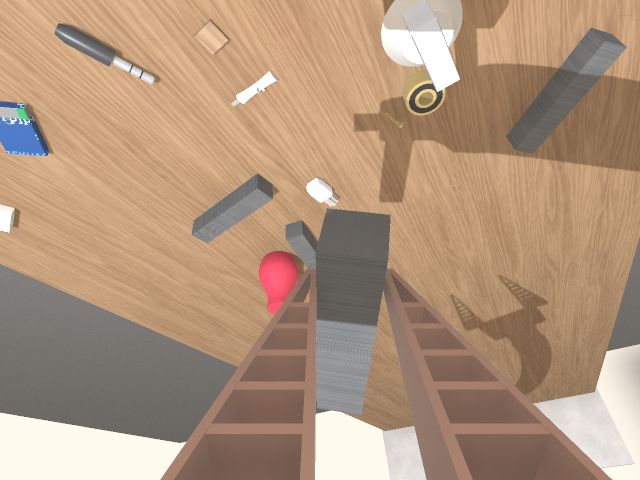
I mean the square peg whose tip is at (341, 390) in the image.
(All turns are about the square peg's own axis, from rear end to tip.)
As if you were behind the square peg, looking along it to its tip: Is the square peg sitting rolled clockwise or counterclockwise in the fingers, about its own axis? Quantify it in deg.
Clockwise, 9.7°
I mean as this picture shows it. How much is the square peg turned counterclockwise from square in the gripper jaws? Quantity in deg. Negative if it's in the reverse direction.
-9.7
